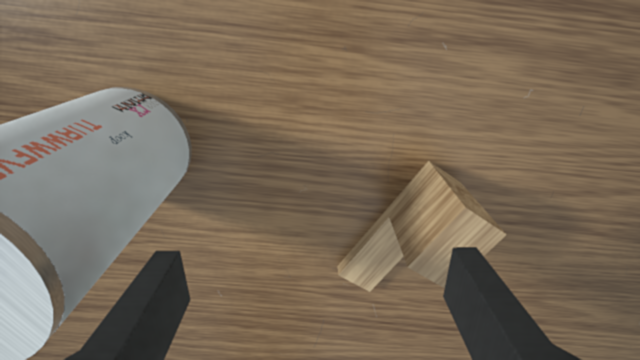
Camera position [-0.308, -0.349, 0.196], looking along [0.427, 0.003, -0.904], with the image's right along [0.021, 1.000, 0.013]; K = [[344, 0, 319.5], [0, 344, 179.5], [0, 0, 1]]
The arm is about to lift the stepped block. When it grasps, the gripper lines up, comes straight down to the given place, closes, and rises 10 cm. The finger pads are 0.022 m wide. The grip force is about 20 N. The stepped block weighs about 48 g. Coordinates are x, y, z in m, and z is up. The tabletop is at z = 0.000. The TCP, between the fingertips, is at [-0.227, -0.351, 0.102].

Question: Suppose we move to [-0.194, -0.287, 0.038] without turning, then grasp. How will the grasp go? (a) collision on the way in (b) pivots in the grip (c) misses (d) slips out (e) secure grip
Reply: e
